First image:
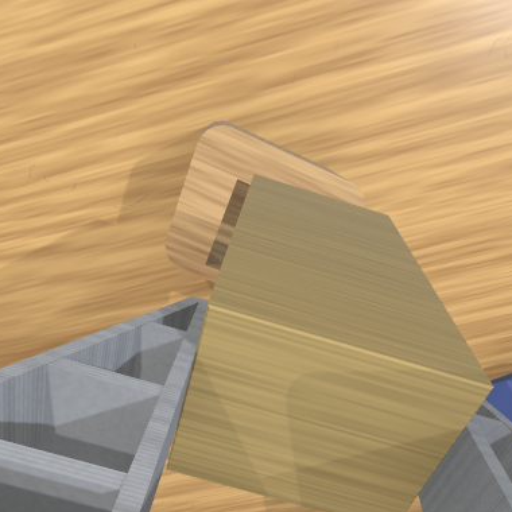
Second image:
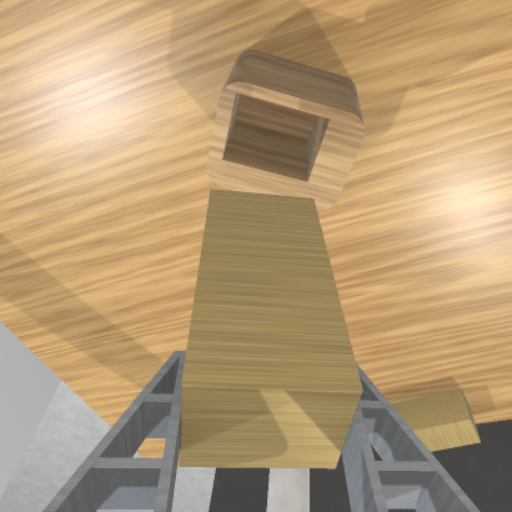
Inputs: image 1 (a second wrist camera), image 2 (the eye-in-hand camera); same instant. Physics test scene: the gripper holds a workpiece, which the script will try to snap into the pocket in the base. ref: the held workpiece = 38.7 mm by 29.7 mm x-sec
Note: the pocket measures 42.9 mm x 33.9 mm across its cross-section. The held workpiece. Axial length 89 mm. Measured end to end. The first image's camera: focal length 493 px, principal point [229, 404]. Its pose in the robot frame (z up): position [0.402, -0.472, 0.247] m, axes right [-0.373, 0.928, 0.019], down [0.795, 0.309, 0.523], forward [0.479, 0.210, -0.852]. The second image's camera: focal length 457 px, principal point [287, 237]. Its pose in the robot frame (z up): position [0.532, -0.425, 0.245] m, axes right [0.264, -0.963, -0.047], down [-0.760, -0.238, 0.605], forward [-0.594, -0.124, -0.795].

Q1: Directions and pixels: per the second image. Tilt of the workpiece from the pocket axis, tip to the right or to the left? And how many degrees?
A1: Left, 6 deg
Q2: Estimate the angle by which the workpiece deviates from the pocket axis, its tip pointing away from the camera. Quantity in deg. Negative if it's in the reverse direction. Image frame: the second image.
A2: 5
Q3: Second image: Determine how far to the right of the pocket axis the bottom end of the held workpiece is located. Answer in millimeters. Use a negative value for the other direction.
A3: -1
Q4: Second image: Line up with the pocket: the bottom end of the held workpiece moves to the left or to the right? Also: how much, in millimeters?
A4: Right, 1 mm
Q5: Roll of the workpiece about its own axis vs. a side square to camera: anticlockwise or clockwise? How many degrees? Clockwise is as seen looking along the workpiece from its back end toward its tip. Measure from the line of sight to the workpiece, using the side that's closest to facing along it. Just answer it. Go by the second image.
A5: Clockwise, 8 deg
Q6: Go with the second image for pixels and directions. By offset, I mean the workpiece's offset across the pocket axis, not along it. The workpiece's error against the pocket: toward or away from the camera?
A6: Away
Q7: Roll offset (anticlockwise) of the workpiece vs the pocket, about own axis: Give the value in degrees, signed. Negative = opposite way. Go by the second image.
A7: 7
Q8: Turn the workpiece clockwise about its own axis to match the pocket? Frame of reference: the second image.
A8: Yes
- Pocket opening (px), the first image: [271, 244]
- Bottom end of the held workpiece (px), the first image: [303, 246]
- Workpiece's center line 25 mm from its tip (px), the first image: [305, 277]
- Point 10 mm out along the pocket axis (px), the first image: [273, 251]
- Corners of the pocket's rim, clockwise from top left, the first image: [237, 178], [340, 223], [301, 302], [205, 264]
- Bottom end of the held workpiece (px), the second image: [258, 226]
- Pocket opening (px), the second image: [274, 140]
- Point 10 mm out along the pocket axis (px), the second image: [272, 149]
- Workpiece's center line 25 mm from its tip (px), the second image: [260, 265]
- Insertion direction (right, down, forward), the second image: [0.05, -0.60, 0.80]
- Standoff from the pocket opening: 52 mm
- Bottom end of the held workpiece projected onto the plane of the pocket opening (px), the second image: [269, 163]
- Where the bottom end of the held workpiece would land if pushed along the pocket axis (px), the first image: [283, 212]
